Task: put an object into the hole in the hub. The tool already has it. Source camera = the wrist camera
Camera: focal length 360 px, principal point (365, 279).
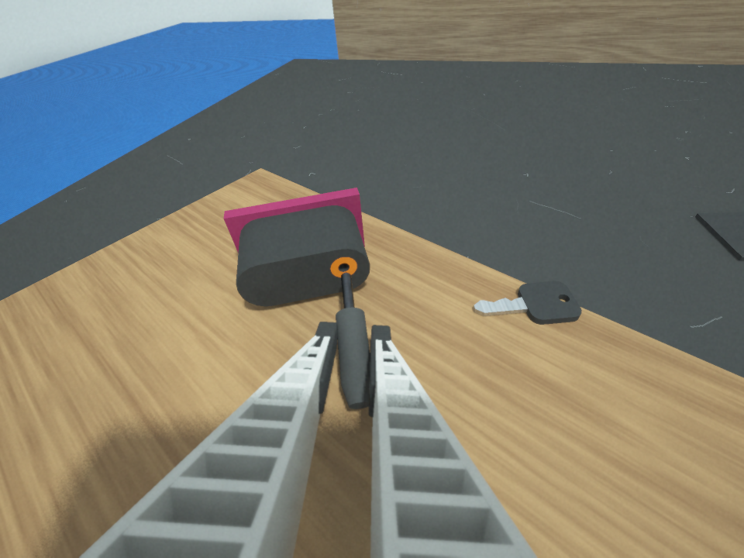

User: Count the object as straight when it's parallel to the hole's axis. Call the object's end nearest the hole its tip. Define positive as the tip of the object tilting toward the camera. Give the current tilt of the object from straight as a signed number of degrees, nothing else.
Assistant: 11

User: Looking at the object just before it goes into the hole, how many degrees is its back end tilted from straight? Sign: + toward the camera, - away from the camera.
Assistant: -11°

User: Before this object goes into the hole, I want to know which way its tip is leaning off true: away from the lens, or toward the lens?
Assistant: Toward the lens

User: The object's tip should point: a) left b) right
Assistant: a

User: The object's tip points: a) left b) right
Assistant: b
